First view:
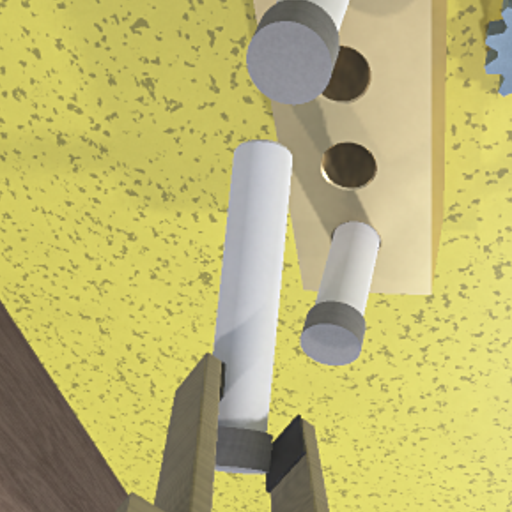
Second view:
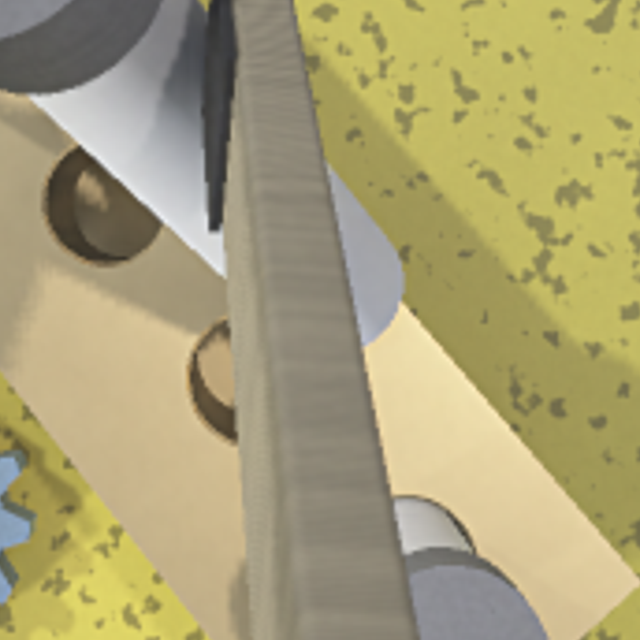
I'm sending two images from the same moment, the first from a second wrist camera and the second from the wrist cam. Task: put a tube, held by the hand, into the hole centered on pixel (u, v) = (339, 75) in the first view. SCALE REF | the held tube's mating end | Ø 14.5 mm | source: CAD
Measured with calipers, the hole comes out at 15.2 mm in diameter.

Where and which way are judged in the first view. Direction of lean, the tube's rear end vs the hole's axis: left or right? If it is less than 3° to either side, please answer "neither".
right

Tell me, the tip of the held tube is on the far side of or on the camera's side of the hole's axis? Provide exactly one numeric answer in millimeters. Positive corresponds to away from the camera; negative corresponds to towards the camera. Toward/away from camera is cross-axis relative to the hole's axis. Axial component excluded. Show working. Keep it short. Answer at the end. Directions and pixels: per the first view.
Tip at (263, 152), hole at (339, 75)
Gap along the axis ≈ 28.0 mm
Pushed straight in, it lands at (287, 89)
Its miss has a component of 31.4 px away from the camera
Scale that way ≈ 3.52 px/mm
Offset = 31.4 / 3.52 = 8.9 mm
So: 8.9

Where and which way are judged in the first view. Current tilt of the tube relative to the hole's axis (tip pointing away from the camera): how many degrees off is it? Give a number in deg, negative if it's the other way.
-25

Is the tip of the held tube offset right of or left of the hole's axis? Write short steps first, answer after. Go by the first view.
Tip at (263, 152), hole at (339, 75)
Gap along the axis ≈ 28.0 mm
Pushed straight in, it lands at (287, 89)
Its miss has a component of 44.4 px left
Scale that way ≈ 3.83 px/mm
Offset = 44.4 / 3.83 = 11.6 mm
So: left

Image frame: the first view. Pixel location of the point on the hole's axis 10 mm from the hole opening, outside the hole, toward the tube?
(332, 97)

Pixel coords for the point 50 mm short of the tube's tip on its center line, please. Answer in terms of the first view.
(243, 349)

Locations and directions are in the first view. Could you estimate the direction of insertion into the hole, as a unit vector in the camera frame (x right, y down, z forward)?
[0.24, -0.79, 0.56]

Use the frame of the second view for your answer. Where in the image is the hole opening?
(253, 378)

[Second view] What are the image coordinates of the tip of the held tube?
(338, 288)

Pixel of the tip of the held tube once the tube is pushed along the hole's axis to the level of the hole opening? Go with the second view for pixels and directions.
(325, 279)

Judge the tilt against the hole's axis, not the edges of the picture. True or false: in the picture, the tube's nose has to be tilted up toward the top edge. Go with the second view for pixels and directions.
True

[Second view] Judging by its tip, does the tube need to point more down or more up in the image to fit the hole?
up
